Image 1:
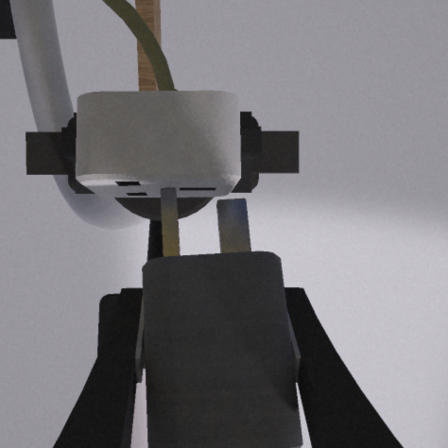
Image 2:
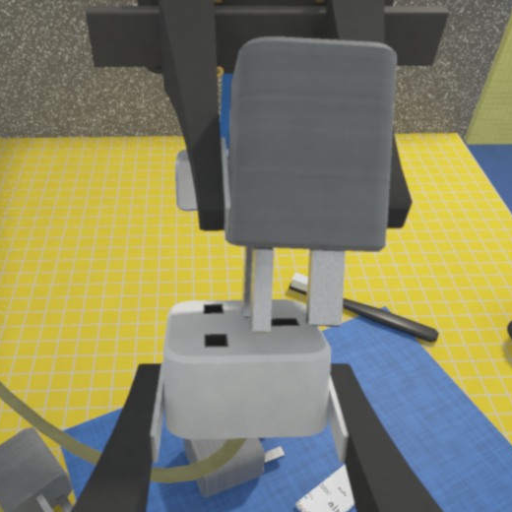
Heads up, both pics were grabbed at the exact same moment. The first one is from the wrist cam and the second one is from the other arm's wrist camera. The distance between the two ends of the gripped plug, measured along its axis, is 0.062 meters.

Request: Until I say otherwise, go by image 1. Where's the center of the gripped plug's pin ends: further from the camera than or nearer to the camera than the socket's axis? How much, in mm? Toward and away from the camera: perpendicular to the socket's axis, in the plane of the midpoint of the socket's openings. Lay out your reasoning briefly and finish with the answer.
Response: Image 1: tip at (204,202), socket at (169,189)
Image 2: tip at (292,324), socket at (250,322)
Let g be the gap along the axis, d the offset away from image 1's camera, and s the offset to the right in image 1
s ≈ 9.4 mm
In image 1 it looks 3.6 mm out along the axis: 0.99 g + 0.12 d = 3.6
In image 2 it looks -0.3 mm out along the axis: 0.93 g - 0.37 d + 0.04 s = -0.3
Solving: g = 2.6 mm, d = 8.4 mm
=> further, 8.4 mm
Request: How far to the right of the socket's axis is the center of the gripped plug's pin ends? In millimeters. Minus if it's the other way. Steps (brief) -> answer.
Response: Tip at (204,202), socket at (169,189)
Gap along the axis ≈ 2.6 mm
Pushed straight in, it lands at (203,192)
Its miss has a component of 34.8 px to the right
Scale that way ≈ 3.69 px/mm
Offset = 34.8 / 3.69 = 9.4 mm
=> +9.4
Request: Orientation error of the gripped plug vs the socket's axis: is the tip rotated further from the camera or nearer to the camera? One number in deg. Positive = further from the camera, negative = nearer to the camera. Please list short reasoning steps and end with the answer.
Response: If it were straight, the gripped plug would be seen about 84° from end-on
It's seen about 72° from end-on
Its rear end leans 84 - 72 = 12° nearer to the camera, so its tip points further from the camera
=> +12
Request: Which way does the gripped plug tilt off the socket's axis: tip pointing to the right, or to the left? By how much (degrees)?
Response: left, 3 deg
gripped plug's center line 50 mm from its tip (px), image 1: (218,393)
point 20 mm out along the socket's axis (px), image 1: (169,265)
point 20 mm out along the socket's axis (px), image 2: (251,248)
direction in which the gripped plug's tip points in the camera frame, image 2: [-0.04, 1.00, 0.06]
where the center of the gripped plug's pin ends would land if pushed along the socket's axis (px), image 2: (292,334)
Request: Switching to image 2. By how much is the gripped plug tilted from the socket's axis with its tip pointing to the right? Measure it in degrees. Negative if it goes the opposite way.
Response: -1
